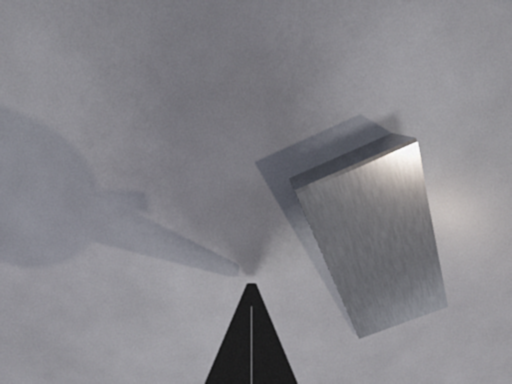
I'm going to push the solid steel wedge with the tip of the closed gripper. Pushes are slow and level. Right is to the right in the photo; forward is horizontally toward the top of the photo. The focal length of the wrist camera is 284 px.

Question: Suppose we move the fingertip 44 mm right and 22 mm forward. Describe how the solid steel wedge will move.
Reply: It slides along with almost no turn.

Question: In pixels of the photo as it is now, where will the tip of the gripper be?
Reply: [340, 249]

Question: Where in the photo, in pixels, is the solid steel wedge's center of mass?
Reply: [370, 230]
